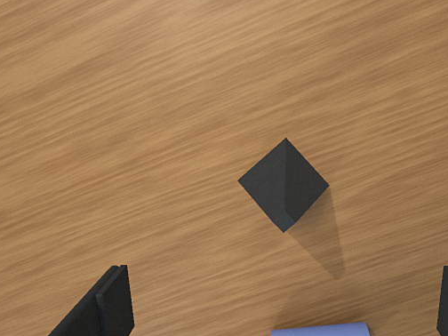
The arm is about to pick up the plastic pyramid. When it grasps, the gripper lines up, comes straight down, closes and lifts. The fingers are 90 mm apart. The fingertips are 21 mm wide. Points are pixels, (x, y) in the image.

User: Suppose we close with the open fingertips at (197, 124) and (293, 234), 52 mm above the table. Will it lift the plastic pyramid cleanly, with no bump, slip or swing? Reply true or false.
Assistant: true
